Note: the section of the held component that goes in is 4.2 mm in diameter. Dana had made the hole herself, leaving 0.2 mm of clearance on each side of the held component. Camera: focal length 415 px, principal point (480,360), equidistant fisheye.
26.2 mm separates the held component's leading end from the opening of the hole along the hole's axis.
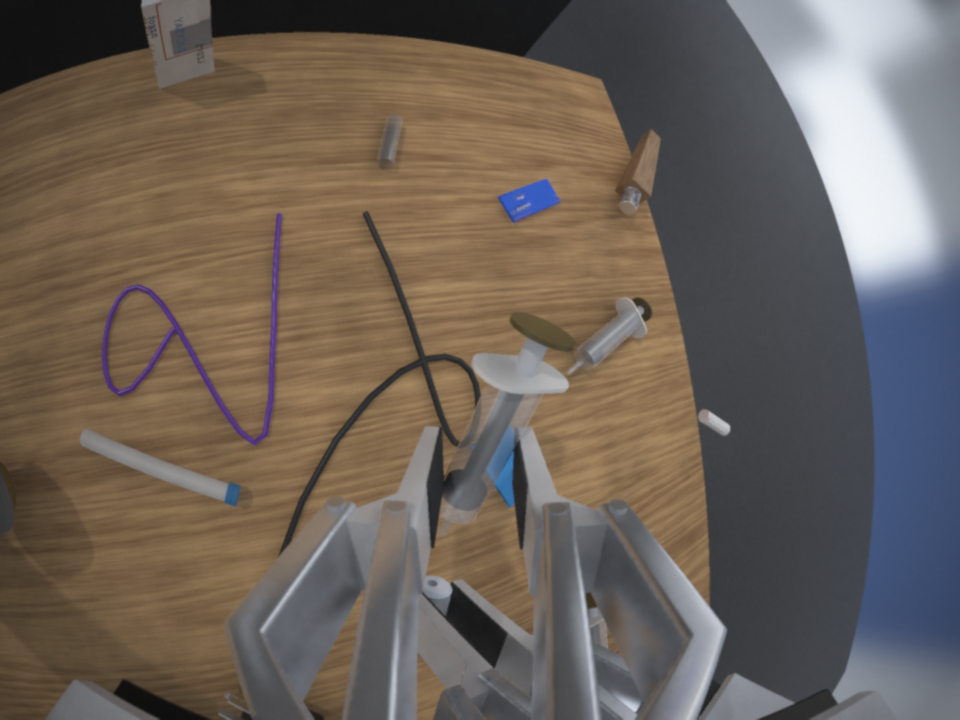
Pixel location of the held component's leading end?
(441,533)
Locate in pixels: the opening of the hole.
(432,583)
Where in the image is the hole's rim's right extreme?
(437,584)
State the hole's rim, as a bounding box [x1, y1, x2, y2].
[427, 579, 437, 586]
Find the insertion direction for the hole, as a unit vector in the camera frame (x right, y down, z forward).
[-0.22, 0.97, 0.12]
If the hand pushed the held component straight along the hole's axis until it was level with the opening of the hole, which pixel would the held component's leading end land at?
(430,581)
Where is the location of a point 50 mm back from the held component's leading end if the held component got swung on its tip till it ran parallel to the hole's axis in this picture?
(466,419)
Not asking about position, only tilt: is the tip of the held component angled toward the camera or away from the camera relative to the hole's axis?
away
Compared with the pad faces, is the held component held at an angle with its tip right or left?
left
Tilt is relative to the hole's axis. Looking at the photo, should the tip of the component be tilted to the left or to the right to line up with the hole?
To the right.
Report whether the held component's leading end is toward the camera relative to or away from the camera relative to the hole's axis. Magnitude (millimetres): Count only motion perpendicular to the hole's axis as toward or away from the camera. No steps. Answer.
away, 1 mm
